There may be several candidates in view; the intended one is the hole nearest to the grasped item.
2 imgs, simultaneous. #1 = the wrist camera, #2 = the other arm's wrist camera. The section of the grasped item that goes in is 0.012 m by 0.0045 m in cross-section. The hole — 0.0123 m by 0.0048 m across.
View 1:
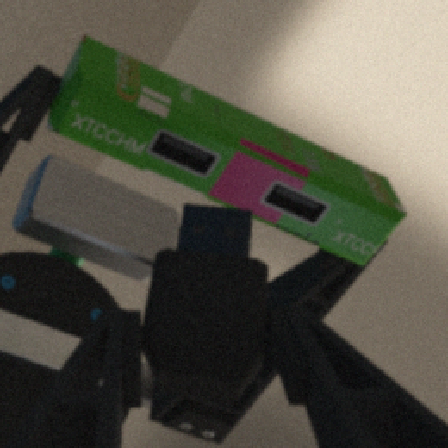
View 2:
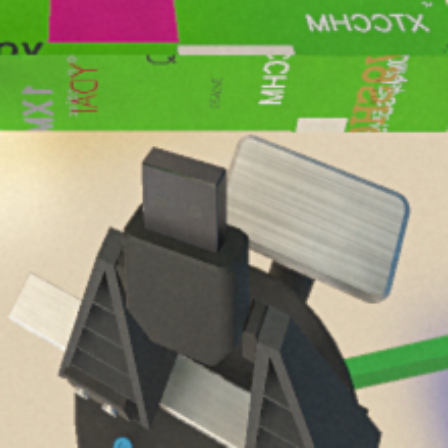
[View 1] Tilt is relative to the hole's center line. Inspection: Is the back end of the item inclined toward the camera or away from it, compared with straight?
The back end is inclined 12.1° away from the camera.
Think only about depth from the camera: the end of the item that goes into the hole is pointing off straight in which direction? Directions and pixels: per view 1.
Toward the camera
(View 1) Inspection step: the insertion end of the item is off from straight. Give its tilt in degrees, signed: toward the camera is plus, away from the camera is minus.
12.1°
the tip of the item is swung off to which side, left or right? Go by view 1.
right
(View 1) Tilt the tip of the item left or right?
Left
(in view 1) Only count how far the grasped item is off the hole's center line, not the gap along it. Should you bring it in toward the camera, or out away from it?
In toward the camera
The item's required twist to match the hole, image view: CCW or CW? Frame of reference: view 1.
CW
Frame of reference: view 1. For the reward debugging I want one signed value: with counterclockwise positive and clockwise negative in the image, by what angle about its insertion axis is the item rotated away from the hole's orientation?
28.2°
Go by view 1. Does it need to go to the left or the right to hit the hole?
left
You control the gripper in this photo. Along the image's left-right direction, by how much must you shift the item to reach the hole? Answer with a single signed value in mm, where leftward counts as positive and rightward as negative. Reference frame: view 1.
+4.6 mm
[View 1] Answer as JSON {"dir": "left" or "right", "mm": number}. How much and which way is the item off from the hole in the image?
{"dir": "right", "mm": 4.6}
